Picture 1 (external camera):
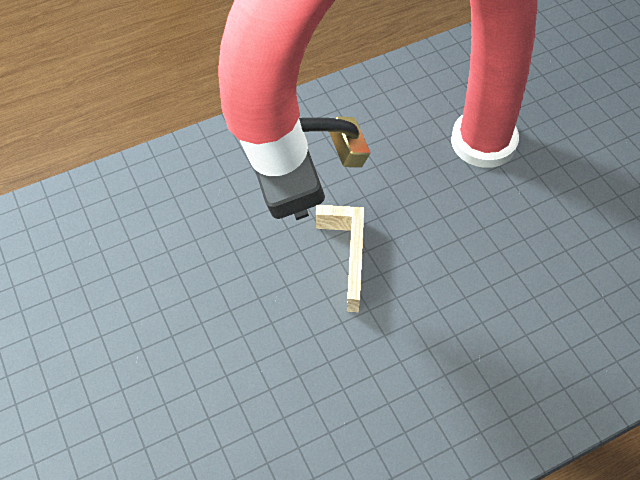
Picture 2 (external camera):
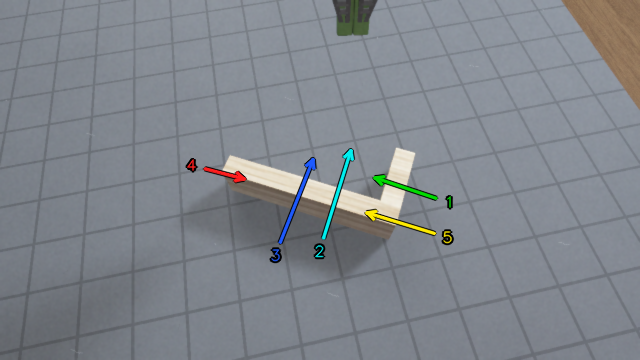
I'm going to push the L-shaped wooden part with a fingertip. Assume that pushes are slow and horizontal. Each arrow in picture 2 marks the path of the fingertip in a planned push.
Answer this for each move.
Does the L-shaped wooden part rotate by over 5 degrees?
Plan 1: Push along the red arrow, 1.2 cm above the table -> No.
